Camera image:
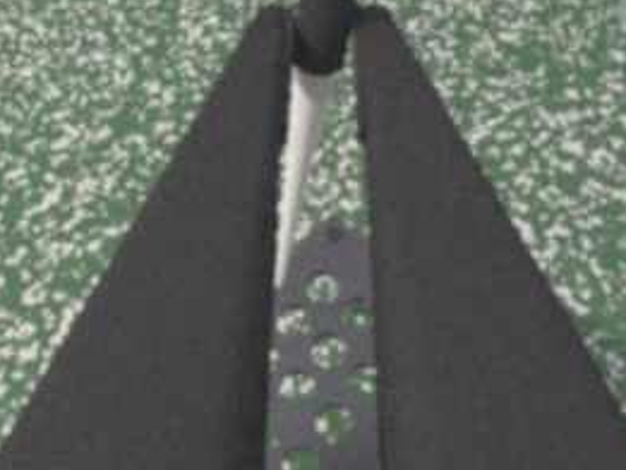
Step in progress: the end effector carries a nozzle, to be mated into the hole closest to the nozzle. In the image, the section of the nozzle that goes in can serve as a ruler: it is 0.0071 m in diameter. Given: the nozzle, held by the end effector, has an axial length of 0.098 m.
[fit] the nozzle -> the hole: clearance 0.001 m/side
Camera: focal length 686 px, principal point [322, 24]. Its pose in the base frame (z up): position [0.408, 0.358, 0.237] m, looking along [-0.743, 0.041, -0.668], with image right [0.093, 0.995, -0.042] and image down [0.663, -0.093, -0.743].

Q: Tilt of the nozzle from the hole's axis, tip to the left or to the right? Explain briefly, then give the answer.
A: Tip at [279, 284]
50 mm back along its center line: [314, 76]
If it were straight, that would be at [252, 126]
The difference has a component of 72.7 px to the right
At about 6.14 px/mm, that's 72.7 / 6.14 = 11.8 mm
Its top leans asin(11.8 / 50) = 14° that way, so its tip points to the left
Answer: Left
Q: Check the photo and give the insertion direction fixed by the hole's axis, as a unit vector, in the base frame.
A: [0.00, 0.00, -1.00]
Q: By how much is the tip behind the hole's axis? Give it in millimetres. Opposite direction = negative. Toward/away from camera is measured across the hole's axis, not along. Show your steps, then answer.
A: Tip at [279, 284], hole at [297, 388]
Gap along the axis ≈ 52.5 mm
Pushed straight in, it lands at [296, 385]
Its miss has a component of 2.8 px away from the viewer
Scale that way ≈ 4.13 px/mm
Offset = 2.8 / 4.13 = 0.7 mm
Answer: 0.7
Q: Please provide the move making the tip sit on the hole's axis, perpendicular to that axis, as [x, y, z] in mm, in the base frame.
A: [0.7, 0.0, 0.0]
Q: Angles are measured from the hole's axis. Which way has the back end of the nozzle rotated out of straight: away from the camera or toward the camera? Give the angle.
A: Away from the camera, 12°
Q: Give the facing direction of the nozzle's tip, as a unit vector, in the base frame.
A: [0.24, -0.21, -0.95]
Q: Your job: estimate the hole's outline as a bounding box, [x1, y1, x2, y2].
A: [279, 369, 315, 407]
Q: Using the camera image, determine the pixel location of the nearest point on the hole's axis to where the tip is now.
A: [279, 287]
